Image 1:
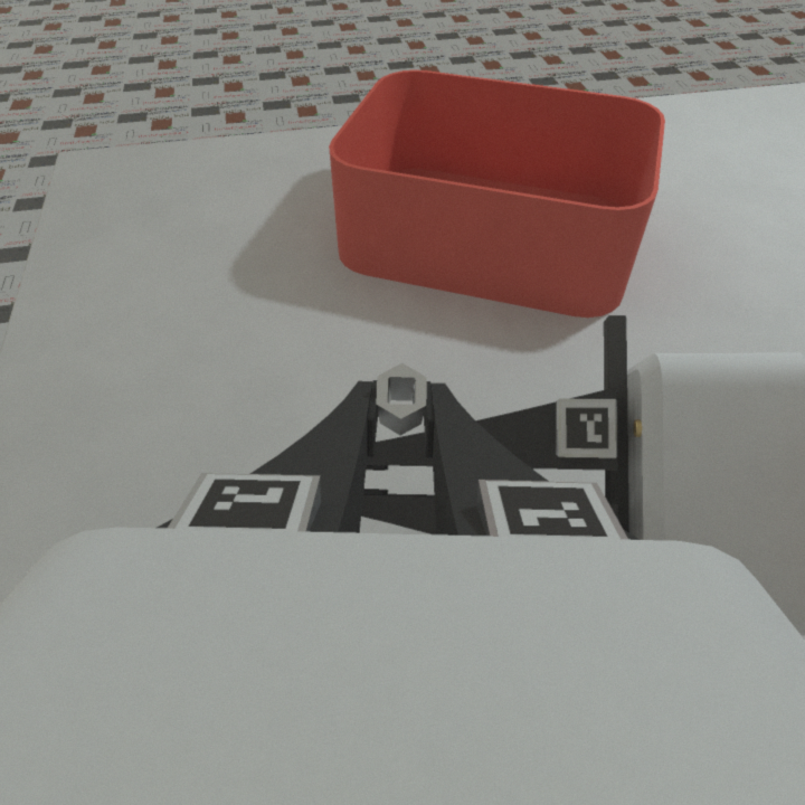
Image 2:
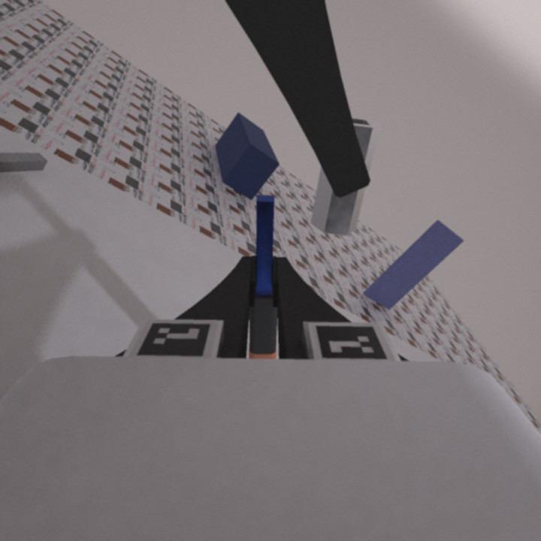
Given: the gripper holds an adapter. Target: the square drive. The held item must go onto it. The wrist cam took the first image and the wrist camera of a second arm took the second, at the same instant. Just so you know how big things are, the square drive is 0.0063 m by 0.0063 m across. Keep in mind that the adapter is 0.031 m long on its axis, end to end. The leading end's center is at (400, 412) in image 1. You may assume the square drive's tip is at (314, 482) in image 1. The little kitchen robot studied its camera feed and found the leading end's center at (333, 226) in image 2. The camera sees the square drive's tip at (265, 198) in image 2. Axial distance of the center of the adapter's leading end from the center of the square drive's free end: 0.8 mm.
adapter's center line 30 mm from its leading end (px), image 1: (401, 391)
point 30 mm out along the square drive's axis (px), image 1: (297, 486)
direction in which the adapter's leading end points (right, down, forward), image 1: [-0.01, 0.18, 0.98]
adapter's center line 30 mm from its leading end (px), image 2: (354, 125)
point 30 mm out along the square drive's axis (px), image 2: (267, 108)
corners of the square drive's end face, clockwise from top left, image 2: (256, 194), (274, 195), (274, 201), (256, 201)
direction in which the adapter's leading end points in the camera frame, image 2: [-0.12, 0.86, 0.50]
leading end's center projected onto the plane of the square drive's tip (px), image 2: (332, 229)
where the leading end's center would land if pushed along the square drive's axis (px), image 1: (400, 412)
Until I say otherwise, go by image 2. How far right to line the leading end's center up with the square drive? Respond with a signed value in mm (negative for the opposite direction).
-22.5
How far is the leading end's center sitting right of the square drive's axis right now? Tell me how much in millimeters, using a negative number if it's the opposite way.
22.5
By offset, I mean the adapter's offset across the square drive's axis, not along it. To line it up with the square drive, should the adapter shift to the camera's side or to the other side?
the other side
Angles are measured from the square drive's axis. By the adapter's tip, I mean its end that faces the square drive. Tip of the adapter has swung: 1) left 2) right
1
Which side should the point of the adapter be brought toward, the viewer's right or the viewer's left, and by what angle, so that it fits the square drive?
The viewer's right, 6°
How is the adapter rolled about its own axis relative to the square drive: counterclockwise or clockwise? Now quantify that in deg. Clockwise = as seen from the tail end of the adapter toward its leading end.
0°
